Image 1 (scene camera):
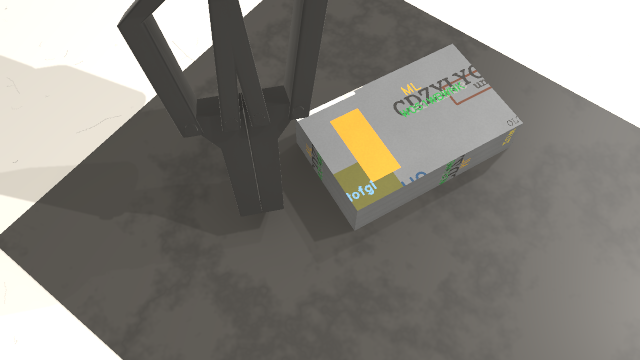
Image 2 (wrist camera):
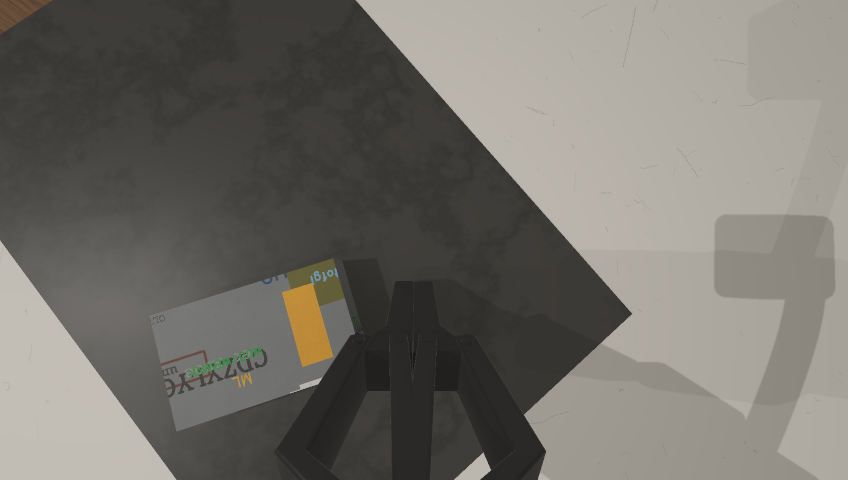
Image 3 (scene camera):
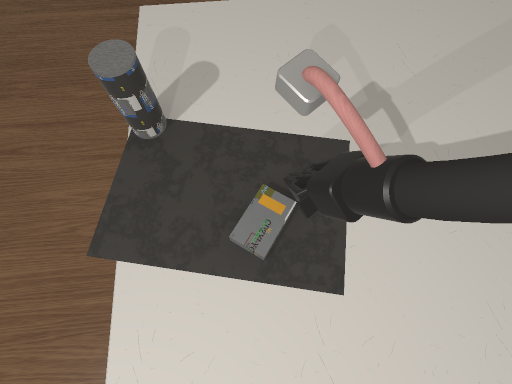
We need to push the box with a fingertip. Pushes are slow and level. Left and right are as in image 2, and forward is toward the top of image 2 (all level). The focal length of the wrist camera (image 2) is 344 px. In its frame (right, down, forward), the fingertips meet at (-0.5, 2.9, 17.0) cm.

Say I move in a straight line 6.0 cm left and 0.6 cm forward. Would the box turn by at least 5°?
Yes.

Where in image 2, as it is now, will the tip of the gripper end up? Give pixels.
(291, 286)

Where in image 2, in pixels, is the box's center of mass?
(267, 338)

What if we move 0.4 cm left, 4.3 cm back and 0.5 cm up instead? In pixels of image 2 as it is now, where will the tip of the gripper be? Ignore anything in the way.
(405, 393)

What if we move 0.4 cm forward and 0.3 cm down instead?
(413, 291)
